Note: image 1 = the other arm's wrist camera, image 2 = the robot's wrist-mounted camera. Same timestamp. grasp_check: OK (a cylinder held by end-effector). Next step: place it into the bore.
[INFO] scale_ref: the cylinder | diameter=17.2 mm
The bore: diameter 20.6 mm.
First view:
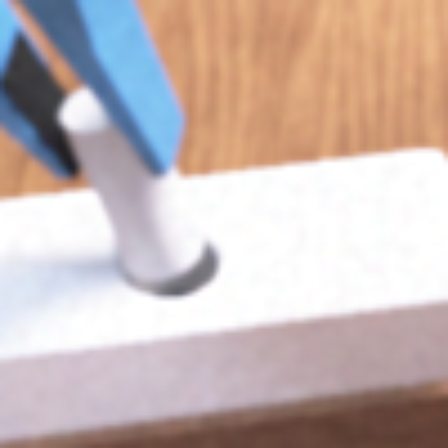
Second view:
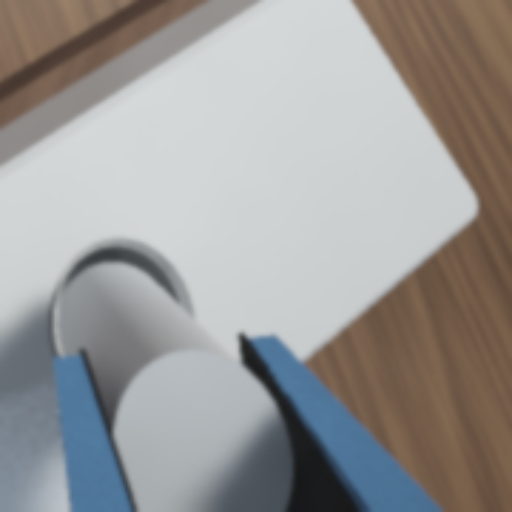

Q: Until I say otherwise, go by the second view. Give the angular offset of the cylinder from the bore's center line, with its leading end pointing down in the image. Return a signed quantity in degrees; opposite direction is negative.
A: -0.7
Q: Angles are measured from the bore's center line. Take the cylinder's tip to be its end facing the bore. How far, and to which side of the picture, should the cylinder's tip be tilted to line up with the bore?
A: 12.3° to the left
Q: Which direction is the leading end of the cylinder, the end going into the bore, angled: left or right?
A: right
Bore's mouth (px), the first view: (172, 262)
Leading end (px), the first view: (163, 253)
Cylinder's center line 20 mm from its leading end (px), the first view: (134, 181)
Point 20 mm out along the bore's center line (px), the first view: (162, 193)
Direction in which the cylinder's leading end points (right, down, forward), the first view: [0.23, 0.73, 0.64]
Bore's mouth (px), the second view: (123, 325)
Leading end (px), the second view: (116, 328)
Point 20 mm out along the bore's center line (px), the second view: (191, 370)
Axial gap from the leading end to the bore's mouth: 2 mm
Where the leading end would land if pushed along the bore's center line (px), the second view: (111, 324)
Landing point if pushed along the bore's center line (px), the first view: (164, 259)
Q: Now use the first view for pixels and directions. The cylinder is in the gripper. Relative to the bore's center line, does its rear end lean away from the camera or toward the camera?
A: Away
